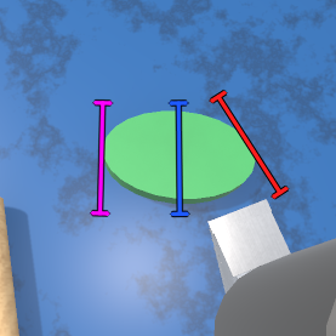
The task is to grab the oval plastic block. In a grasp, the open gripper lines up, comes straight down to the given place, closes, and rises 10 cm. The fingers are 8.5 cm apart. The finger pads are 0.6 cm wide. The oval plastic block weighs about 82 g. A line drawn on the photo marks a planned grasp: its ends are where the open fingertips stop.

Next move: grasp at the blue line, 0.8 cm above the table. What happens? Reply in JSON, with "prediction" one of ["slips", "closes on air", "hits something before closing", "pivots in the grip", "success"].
{"prediction": "success"}
